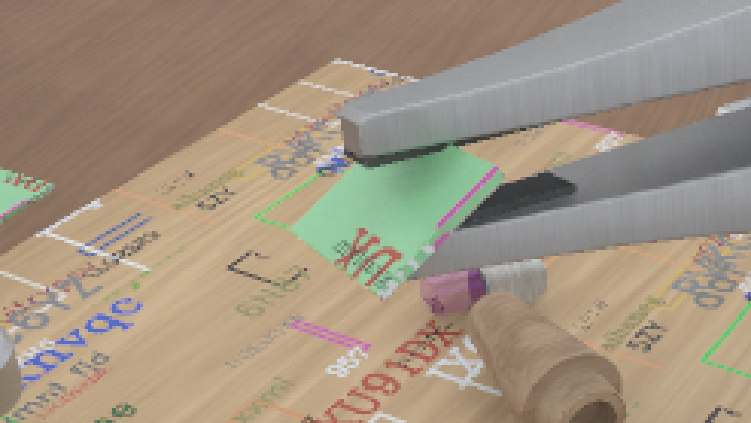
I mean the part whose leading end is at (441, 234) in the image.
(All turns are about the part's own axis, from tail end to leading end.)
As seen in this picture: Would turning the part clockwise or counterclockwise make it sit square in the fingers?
Clockwise
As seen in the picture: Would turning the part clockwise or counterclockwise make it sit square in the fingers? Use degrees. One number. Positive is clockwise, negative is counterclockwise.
32.0
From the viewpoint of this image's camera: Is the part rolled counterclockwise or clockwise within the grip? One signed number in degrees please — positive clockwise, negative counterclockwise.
-32.0
